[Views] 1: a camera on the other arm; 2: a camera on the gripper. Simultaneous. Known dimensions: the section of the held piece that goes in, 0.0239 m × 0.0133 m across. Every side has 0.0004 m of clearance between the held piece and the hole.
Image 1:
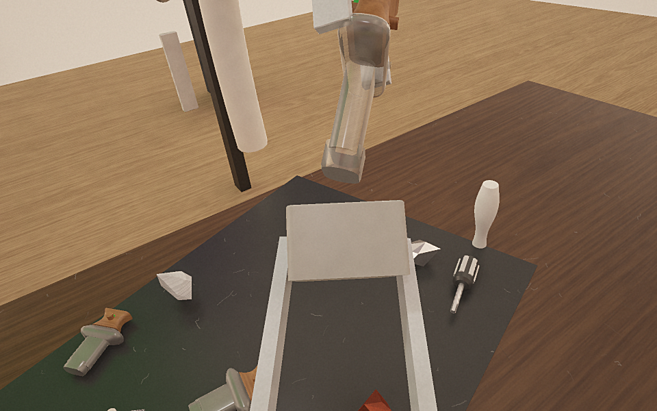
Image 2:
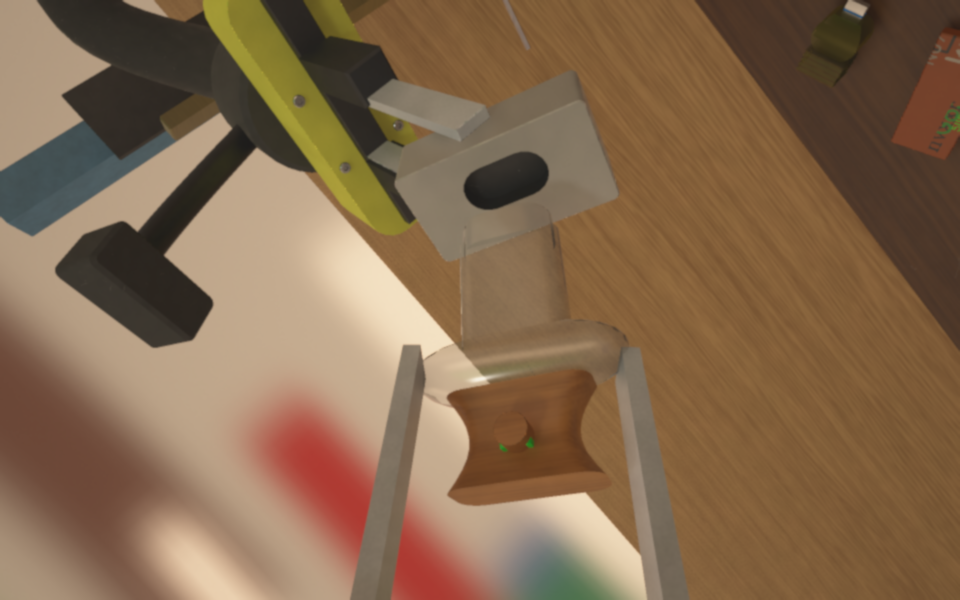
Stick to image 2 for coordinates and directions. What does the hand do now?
Tilt the held piece's rear end 15 degrees toward the camera, pivoting on its tip. Roll it 6 degrees counterclockwise, as seen from its rear end. Move the held piece 3.6 mm toward the camera. Then slide it straight in.
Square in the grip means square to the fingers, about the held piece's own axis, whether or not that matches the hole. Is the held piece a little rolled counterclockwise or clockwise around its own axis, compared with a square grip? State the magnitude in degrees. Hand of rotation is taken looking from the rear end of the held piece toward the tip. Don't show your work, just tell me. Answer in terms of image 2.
counterclockwise, 17 degrees
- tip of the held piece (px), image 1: (340, 175)
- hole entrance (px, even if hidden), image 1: (333, 219)
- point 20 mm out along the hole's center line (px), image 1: (330, 162)
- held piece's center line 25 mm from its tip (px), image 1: (355, 106)
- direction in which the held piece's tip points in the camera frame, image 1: [-0.20, 0.97, -0.12]
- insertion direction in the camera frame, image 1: [0.05, 0.98, -0.19]
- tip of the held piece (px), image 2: (507, 223)
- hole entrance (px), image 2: (505, 181)
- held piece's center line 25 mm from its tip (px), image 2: (513, 302)
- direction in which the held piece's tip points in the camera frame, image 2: [-0.04, -0.84, 0.54]
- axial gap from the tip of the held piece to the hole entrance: 14.8 mm
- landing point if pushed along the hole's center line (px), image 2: (506, 193)
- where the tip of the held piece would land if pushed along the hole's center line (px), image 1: (343, 218)
